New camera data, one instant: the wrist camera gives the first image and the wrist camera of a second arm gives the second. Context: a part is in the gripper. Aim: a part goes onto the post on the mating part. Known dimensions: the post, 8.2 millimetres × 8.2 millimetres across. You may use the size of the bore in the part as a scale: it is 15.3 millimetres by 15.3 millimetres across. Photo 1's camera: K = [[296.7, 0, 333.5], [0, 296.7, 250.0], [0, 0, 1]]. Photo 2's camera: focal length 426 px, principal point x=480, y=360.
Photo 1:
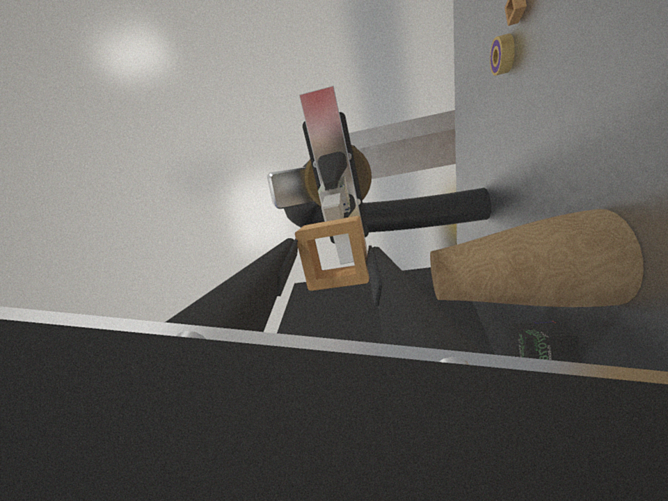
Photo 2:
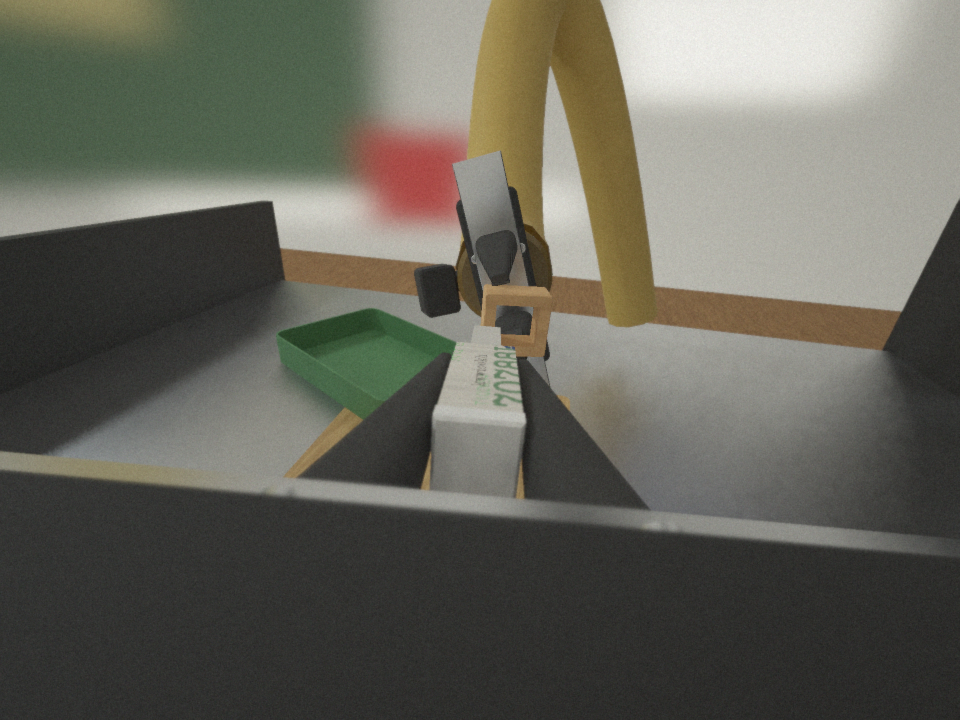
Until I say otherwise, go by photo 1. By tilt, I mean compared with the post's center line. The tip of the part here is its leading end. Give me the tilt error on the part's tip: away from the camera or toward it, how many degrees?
Away from the camera, 4°
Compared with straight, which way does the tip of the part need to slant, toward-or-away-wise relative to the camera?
Toward the camera
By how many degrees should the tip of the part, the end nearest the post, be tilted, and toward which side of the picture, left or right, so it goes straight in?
8° to the left
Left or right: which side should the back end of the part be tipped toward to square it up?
Right
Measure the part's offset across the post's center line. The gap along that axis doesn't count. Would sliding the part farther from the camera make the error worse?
Yes
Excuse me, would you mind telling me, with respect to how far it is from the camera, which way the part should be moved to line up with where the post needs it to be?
Nearer the camera
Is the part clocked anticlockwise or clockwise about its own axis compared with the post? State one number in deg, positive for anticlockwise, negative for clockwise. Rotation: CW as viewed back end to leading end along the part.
-1
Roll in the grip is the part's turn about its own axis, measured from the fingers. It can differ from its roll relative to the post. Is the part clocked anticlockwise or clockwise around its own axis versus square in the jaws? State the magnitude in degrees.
anticlockwise, 18 deg
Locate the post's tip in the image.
x=332, y=214
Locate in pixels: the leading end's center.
x=336, y=249
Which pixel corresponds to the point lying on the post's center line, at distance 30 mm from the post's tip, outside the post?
x=329, y=235
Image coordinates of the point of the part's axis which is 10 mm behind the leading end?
x=332, y=256
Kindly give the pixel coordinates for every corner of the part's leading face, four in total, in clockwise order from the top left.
x=302, y=225, x=359, y=215, x=370, y=272, x=315, y=280
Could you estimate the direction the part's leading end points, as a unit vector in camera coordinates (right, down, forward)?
[0.17, -0.27, 0.95]
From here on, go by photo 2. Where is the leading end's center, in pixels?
x=516, y=326
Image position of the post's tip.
x=486, y=338
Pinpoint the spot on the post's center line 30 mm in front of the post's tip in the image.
x=488, y=315
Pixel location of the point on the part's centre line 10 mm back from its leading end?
x=512, y=316
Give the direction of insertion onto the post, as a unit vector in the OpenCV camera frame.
[-0.04, 0.33, -0.94]
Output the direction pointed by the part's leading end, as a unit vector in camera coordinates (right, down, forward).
[0.06, 0.45, -0.89]
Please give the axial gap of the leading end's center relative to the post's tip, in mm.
16.8 mm
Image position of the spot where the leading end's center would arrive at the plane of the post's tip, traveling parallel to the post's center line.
x=518, y=340
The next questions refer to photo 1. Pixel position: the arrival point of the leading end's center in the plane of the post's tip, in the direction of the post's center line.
x=337, y=236
